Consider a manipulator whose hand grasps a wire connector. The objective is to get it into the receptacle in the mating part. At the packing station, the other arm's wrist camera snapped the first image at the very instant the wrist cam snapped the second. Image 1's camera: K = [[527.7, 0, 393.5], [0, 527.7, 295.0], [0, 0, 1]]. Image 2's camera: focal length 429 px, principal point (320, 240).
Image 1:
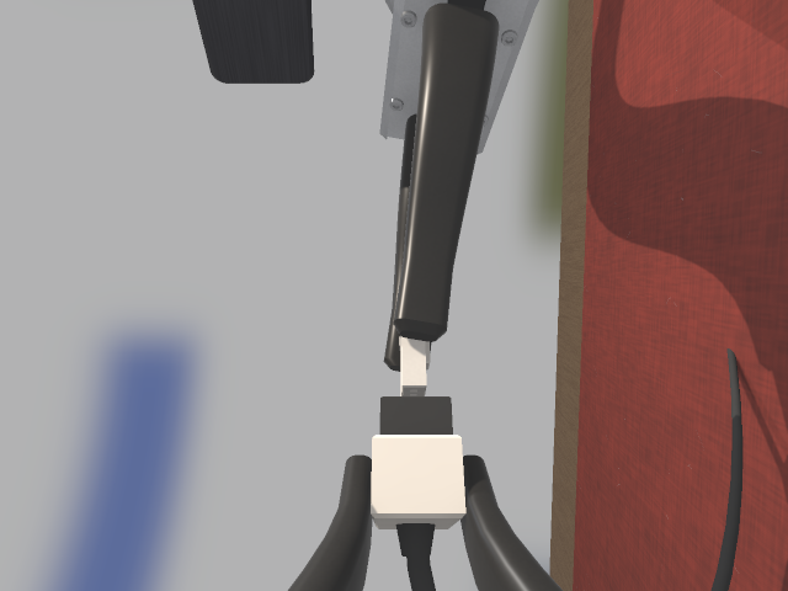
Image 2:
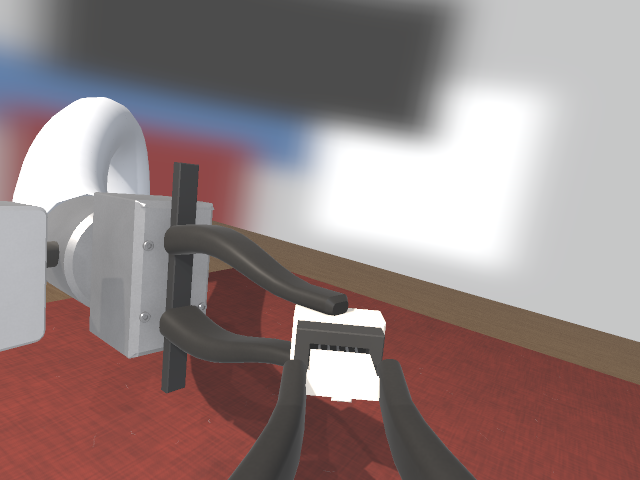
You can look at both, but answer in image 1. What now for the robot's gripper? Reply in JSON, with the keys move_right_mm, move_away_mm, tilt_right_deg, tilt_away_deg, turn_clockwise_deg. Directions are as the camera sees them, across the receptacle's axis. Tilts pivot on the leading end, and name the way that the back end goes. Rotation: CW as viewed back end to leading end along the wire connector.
{"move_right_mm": 0.1, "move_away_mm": 0.0, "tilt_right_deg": 0, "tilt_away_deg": 0, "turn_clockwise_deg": 0}
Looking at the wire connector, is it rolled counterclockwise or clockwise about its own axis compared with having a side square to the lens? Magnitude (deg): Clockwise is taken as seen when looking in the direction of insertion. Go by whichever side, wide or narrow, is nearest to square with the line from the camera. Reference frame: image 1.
2 degrees counterclockwise
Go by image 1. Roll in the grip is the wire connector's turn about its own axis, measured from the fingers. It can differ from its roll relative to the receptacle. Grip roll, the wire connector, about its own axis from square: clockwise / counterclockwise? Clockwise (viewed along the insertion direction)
clockwise
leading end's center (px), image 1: (413, 398)
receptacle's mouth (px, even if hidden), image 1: (413, 413)
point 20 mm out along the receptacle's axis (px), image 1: (412, 334)
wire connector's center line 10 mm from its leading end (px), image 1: (412, 359)
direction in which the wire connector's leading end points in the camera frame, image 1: [0.00, 0.88, -0.47]
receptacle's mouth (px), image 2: (338, 355)
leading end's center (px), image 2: (339, 359)
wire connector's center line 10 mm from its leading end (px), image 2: (341, 373)
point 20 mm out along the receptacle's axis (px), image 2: (342, 384)
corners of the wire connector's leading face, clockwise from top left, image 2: (310, 348), (369, 353), (367, 371), (308, 365)
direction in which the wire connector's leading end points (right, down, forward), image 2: [-0.01, -0.12, 0.99]
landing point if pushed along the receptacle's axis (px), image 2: (338, 355)
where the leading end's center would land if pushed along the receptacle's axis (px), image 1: (413, 413)
